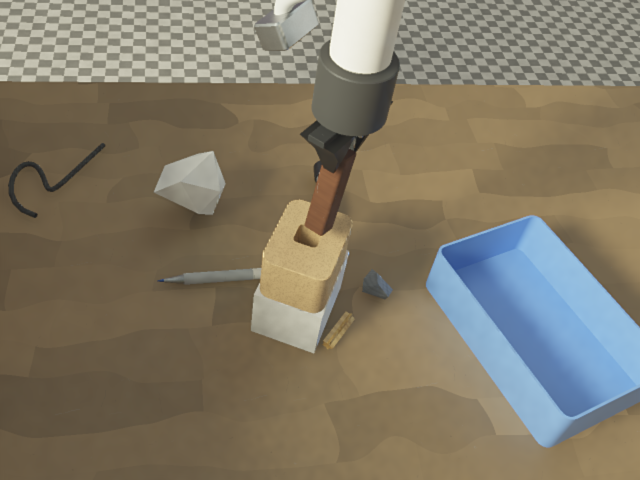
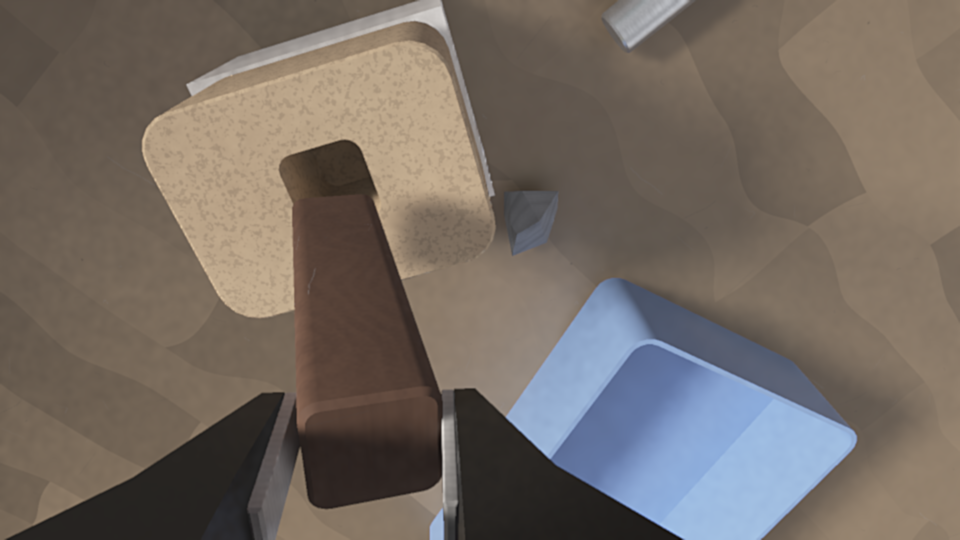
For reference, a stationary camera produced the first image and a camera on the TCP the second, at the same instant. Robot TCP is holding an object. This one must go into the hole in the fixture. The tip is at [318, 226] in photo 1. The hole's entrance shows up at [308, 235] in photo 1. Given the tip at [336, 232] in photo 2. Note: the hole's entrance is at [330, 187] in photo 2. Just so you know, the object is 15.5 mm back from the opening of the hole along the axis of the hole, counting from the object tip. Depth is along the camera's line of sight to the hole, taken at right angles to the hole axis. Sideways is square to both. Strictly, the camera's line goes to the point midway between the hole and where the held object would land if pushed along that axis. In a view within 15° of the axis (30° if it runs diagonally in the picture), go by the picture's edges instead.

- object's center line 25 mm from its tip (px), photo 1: [324, 205]
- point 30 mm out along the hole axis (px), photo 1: [311, 214]
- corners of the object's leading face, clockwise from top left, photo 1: [304, 226], [315, 217], [332, 227], [321, 236]
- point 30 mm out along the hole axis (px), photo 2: [312, 229]
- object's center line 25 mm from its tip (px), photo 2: [343, 274]
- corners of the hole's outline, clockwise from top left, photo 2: [272, 159], [355, 135], [385, 213], [307, 236]
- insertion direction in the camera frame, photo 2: [-0.07, -0.46, 0.89]
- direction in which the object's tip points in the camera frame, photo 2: [-0.27, -0.45, 0.85]
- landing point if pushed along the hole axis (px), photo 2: [343, 210]
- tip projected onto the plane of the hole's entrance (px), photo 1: [316, 237]

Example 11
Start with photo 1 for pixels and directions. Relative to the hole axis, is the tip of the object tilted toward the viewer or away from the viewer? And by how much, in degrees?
toward, 10 degrees

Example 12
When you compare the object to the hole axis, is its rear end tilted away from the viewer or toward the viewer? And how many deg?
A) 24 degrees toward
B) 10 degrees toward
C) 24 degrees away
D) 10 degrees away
D

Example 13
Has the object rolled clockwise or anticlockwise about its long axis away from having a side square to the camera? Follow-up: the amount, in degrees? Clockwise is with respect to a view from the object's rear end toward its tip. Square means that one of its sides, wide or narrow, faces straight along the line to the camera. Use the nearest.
clockwise, 23 degrees

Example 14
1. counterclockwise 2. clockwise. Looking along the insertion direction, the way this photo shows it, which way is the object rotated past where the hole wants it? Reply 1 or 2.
2

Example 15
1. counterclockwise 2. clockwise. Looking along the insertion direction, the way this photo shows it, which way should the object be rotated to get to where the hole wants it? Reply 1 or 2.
1

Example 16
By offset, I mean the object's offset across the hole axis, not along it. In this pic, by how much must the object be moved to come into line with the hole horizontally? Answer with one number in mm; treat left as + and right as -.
+8 mm

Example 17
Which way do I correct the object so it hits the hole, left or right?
left

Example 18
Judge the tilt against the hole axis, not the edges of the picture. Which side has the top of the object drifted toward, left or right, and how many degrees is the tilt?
Right, 6°

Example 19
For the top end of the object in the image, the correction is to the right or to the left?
left
